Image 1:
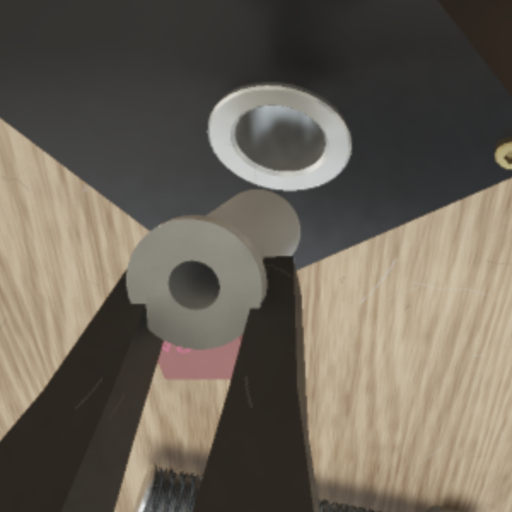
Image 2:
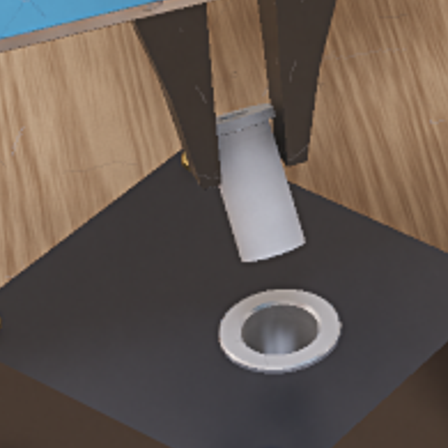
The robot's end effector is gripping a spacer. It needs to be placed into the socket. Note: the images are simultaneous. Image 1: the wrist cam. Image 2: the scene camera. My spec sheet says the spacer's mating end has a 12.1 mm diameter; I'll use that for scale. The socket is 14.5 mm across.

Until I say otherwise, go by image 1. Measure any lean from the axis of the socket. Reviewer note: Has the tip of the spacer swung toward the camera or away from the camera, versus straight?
The tip has swung 31° away from the camera.
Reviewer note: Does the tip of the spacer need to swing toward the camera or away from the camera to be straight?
The tip needs to swing 31° toward the camera.
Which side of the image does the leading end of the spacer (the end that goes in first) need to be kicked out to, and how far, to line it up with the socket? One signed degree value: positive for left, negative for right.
13°
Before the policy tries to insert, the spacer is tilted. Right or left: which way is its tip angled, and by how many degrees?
Right, 13 degrees
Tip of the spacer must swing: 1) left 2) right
1
